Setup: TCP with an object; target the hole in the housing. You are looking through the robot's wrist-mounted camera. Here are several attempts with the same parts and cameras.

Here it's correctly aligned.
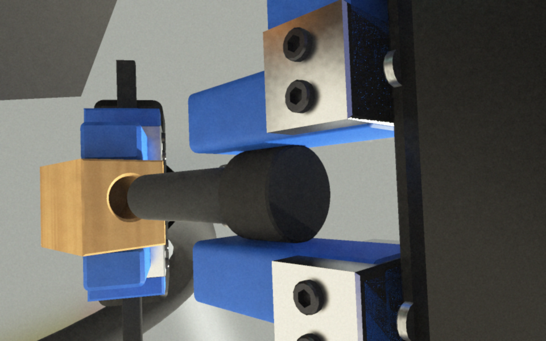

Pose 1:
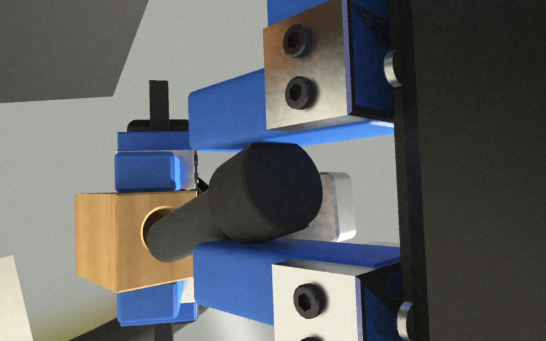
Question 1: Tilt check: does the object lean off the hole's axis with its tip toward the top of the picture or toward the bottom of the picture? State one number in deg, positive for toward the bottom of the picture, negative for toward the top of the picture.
14
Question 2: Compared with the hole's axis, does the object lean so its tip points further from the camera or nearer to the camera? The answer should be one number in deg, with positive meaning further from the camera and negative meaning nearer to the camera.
9
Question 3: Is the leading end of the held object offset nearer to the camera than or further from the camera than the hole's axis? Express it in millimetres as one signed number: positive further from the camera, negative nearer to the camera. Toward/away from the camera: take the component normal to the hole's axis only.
0
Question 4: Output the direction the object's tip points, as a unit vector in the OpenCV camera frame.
[-0.57, 0.32, 0.76]

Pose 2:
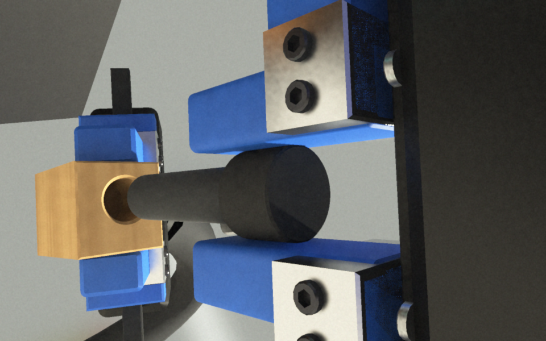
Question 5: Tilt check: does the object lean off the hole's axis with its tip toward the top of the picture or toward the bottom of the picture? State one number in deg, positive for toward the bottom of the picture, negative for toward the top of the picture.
-3
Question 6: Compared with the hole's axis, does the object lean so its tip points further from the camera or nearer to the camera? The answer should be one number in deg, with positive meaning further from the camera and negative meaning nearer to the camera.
0
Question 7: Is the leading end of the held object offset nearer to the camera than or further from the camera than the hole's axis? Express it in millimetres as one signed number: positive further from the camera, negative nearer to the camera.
2
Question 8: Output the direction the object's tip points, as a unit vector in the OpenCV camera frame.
[-0.71, 0.06, 0.70]

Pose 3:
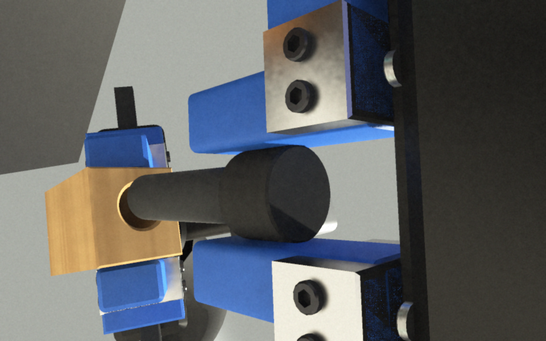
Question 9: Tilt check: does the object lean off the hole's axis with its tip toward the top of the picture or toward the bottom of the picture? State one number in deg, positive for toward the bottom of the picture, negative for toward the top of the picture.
-9
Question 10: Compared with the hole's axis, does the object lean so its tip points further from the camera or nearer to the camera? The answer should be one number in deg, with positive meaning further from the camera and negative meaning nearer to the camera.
3
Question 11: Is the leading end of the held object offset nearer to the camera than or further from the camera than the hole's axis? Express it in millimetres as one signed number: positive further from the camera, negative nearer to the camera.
1
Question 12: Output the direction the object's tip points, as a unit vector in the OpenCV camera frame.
[-0.71, 0.06, 0.70]

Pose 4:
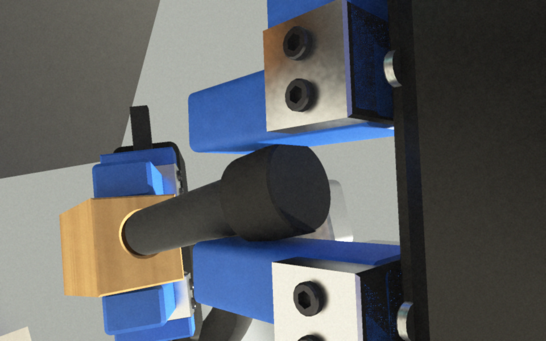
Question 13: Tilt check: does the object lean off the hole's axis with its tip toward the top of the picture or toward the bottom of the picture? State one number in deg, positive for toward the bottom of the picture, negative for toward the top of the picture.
2
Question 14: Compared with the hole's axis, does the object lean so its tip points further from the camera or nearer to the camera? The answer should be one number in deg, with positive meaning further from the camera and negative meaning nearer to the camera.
-8
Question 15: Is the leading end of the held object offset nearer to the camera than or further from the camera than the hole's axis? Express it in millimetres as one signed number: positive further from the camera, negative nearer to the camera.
-3
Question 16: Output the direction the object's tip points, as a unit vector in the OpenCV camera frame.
[-0.71, 0.25, 0.65]

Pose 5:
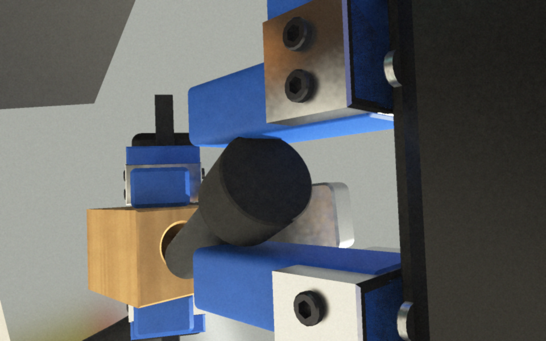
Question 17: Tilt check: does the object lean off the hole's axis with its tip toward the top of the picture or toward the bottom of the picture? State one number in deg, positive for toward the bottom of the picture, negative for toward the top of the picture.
17
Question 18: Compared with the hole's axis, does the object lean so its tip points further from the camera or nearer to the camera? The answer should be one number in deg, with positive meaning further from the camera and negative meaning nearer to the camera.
21
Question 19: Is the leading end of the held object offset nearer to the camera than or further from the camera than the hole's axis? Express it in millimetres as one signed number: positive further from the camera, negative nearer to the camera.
-1
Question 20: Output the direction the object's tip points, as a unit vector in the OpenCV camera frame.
[-0.42, 0.42, 0.80]

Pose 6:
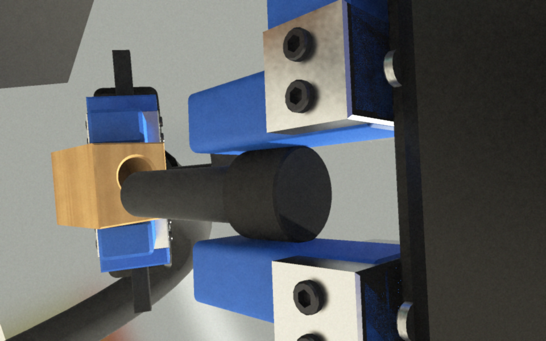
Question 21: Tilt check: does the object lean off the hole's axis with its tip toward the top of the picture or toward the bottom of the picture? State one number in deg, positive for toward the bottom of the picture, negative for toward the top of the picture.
-1
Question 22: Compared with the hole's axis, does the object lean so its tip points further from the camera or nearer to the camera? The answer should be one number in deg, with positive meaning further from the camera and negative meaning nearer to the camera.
-2
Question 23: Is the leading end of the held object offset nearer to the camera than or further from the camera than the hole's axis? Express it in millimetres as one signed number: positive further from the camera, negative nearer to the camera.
-13
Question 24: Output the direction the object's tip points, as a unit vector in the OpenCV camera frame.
[-0.75, 0.04, 0.66]

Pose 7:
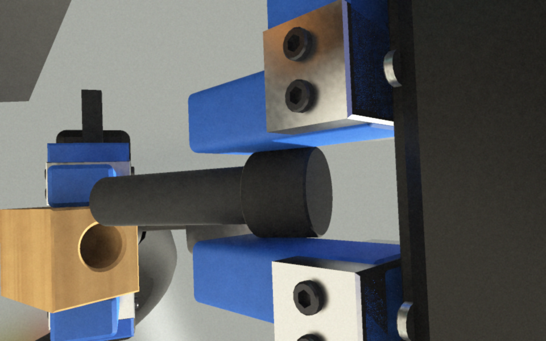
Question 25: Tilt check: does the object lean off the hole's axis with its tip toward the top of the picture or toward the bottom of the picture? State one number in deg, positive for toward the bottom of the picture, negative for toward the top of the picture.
2
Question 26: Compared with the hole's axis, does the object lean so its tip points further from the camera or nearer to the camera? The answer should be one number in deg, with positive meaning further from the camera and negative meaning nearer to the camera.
-14
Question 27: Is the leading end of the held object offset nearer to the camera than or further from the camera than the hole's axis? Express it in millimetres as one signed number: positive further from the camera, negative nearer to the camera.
-8
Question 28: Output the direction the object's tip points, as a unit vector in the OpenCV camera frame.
[-0.91, 0.07, 0.41]
